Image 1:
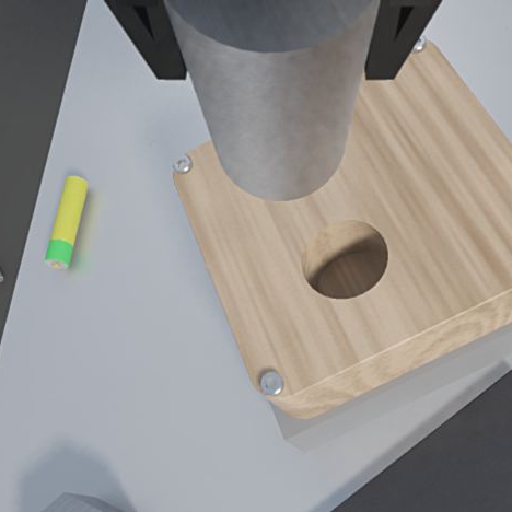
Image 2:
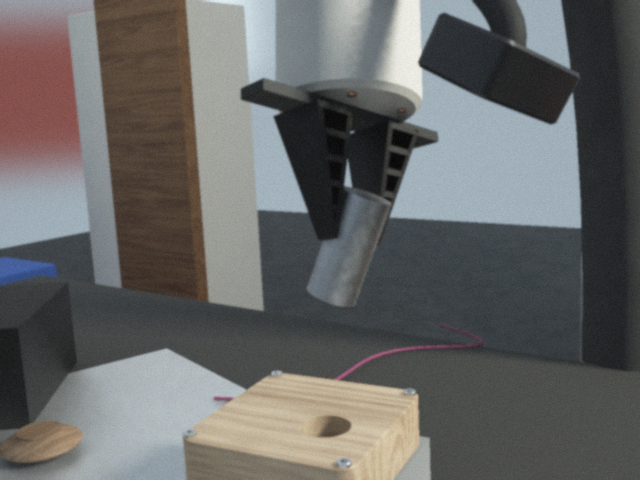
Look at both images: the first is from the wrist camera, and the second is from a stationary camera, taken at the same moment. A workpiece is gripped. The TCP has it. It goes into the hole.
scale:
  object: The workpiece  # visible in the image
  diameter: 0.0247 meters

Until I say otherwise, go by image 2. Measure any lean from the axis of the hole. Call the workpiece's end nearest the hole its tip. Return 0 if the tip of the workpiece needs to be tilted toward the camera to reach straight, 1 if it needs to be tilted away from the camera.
0
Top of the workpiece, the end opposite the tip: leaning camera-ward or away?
Camera-ward
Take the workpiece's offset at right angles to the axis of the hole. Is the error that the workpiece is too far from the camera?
No
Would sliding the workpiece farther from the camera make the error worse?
No
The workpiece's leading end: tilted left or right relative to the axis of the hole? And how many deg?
left, 21.1 deg
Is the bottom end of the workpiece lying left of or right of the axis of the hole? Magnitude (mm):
right, 5.5 mm
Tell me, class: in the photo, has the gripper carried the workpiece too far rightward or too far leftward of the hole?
It has carried it too far rightward.
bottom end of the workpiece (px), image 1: [280, 137]
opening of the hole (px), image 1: [344, 258]
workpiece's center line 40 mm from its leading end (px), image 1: [273, 11]
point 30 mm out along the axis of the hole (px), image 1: [323, 207]
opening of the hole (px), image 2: [326, 426]
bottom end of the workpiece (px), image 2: [330, 296]
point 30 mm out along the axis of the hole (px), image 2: [323, 370]
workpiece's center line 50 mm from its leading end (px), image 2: [364, 200]
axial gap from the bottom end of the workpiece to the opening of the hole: 70.2 mm
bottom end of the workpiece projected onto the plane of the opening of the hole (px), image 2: [337, 431]
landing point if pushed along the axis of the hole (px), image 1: [345, 284]
